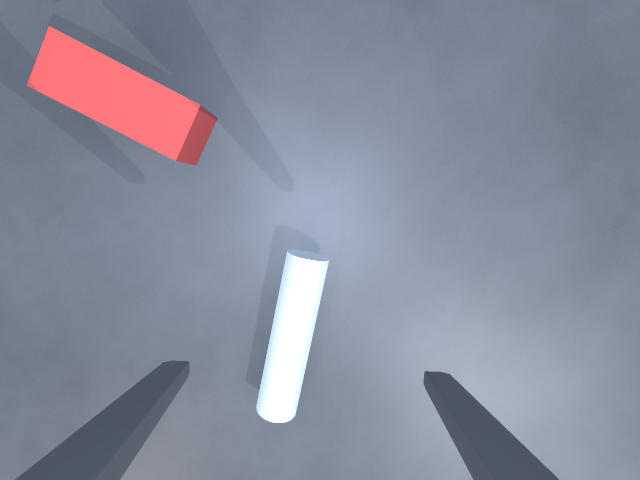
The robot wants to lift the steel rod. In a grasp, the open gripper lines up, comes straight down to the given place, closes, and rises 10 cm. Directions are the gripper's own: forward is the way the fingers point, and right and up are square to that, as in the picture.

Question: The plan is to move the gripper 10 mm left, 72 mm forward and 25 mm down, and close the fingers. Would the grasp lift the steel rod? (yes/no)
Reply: yes

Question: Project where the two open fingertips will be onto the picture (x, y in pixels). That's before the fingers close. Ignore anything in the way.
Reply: (223, 339) and (352, 345)

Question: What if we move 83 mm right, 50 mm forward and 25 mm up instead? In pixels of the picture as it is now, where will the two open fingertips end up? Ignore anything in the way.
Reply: (436, 256) and (588, 264)

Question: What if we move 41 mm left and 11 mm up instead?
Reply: (33, 324) and (276, 334)

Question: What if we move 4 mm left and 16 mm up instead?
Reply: (173, 311) and (413, 322)

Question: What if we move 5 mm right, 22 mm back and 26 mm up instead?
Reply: (171, 301) and (493, 315)

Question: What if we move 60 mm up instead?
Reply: (188, 139) and (446, 153)

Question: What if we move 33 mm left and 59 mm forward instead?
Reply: (163, 296) and (307, 302)
